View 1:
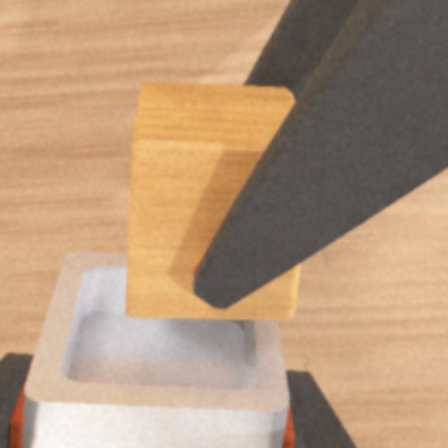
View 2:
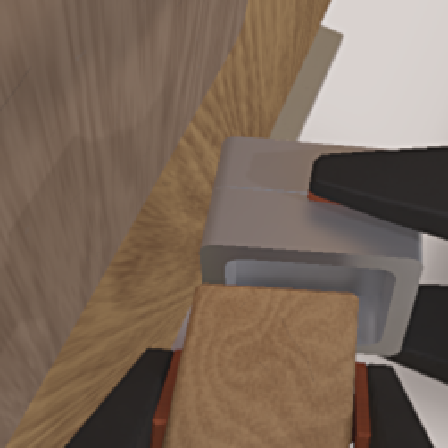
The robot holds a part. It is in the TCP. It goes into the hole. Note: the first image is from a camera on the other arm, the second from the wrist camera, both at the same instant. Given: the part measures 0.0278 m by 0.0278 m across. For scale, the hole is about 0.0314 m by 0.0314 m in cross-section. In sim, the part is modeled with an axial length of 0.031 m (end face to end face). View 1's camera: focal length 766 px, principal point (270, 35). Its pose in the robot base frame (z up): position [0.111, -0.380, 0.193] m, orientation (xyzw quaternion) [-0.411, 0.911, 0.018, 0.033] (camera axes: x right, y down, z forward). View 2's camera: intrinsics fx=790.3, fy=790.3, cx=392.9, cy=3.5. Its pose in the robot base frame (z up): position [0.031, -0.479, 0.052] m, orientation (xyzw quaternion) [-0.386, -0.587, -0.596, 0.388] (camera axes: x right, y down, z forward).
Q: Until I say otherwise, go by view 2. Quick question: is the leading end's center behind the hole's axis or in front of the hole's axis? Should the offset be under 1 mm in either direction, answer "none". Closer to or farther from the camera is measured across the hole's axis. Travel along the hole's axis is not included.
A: in front
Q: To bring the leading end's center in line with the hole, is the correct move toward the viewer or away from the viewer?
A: away
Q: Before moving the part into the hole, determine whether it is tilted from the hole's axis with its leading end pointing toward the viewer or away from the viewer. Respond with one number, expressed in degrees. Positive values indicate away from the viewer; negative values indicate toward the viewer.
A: -2
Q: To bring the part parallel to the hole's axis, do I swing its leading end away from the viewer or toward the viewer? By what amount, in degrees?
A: 2 degrees away
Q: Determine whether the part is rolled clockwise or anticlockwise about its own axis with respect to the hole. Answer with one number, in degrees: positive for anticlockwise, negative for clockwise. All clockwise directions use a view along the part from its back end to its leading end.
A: 1
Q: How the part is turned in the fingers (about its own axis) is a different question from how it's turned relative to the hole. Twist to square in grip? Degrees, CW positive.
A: +3°
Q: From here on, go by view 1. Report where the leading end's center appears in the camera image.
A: (208, 272)
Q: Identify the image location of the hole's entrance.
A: (164, 321)
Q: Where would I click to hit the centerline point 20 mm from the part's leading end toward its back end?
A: (216, 170)
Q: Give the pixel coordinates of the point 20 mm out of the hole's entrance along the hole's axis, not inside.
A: (175, 218)
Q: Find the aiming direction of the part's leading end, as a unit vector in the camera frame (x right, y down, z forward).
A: [-0.09, 0.96, 0.27]
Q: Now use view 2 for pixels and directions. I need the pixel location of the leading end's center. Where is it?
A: (278, 320)
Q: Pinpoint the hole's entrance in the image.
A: (308, 305)
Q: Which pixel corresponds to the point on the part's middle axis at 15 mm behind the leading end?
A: (267, 409)
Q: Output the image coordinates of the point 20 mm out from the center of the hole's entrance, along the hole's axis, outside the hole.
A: (297, 414)
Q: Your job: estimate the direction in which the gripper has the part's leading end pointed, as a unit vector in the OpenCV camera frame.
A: [0.02, -0.70, 0.71]
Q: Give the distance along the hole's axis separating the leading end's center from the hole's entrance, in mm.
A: 6.7
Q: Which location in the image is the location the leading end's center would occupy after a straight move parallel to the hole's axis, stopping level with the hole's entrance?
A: (282, 286)
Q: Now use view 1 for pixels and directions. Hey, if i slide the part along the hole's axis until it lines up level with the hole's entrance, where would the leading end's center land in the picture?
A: (204, 305)
